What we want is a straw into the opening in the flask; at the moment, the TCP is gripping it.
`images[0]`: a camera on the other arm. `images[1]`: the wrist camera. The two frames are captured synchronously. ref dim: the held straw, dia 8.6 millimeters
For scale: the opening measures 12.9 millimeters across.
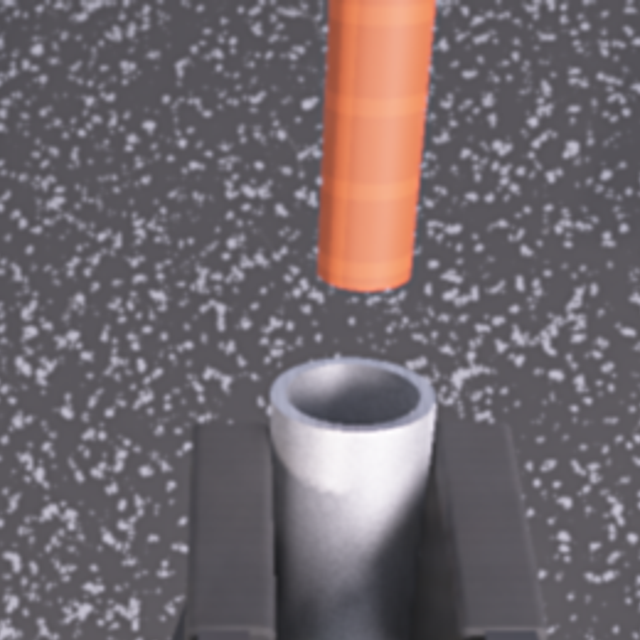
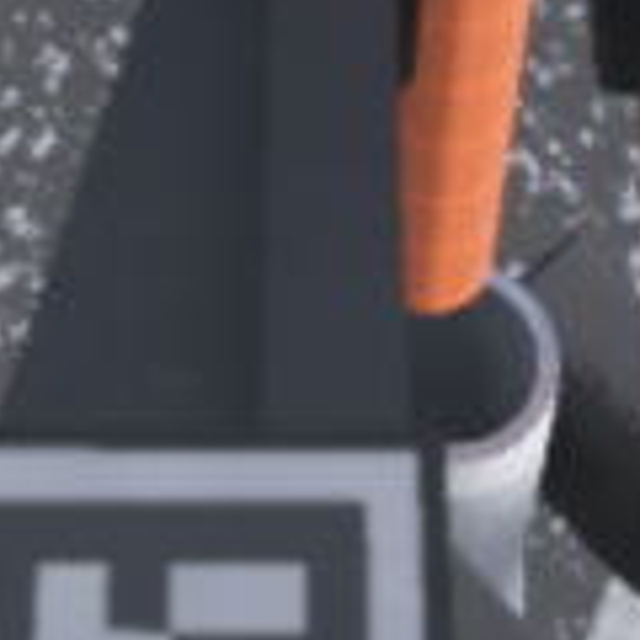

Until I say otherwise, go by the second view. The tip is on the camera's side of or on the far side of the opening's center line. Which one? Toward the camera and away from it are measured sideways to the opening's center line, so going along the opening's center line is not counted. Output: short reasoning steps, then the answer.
The second view: tip at (427, 254), opening at (449, 357)
The first view: tip at (363, 272), opening at (352, 393)
Let g be the gap along the axis, d the offset away from the second view's camera, and s the offset to the right in the second view
s ≈ -2.3 mm
In the second view it looks 6.6 mm out along the axis: 0.42 g + 0.91 d + 0.01 s = 6.6
In the first view it looks 11.1 mm out along the axis: 0.89 g + 0.3 d - 0.34 s = 11.1
Solving: g = 10.8 mm, d = 2.3 mm
Answer: far side
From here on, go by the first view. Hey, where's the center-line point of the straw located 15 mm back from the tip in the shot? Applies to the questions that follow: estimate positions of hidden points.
(374, 102)
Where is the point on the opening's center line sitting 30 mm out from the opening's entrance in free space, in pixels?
(373, 58)
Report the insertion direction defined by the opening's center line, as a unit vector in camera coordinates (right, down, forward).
[0.01, 0.81, 0.58]
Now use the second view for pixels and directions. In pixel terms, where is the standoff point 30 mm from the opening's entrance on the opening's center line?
(474, 152)
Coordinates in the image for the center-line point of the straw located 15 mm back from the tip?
(439, 146)
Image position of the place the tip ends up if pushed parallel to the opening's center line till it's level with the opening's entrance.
(420, 323)
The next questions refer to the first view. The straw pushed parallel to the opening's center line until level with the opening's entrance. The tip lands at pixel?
(356, 378)
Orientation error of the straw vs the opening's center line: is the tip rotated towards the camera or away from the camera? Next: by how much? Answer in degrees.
0°
